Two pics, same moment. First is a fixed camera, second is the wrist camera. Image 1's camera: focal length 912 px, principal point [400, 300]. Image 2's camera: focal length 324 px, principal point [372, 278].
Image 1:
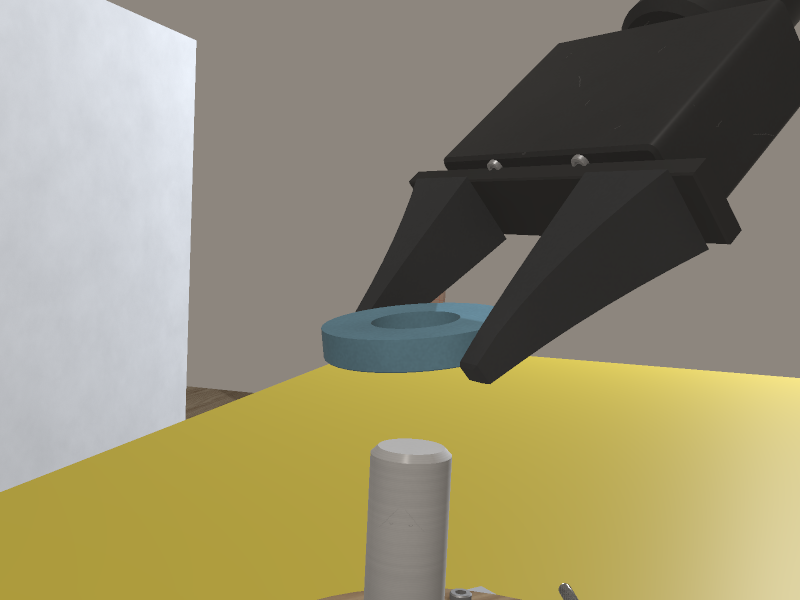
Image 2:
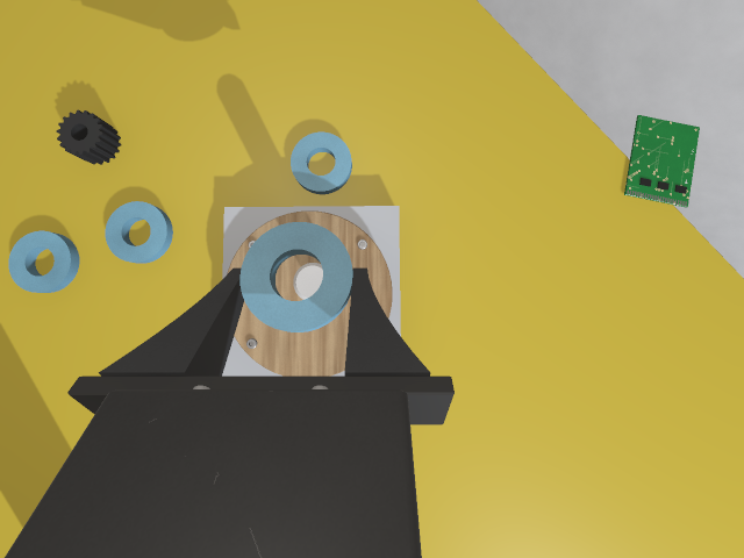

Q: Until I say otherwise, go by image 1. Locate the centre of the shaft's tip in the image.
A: [411, 446]

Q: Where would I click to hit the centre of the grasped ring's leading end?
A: [417, 349]

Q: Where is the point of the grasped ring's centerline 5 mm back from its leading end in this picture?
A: [416, 330]

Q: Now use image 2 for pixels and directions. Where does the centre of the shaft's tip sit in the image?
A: [312, 282]

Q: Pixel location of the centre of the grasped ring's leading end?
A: [300, 278]

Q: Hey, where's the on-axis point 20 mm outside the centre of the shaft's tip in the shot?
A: [304, 279]

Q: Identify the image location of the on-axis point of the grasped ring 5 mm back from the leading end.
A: [297, 276]

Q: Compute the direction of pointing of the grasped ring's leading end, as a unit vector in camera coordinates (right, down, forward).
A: [0.00, 0.21, 0.98]

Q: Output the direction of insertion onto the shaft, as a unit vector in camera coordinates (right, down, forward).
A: [0.00, 0.07, 1.00]

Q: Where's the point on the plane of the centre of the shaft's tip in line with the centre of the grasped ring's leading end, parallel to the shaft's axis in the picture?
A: [311, 281]

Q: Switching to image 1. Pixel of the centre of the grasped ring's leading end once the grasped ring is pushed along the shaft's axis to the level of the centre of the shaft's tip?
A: [413, 447]

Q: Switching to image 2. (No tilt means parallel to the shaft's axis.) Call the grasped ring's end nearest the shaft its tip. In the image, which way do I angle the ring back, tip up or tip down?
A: Tip up
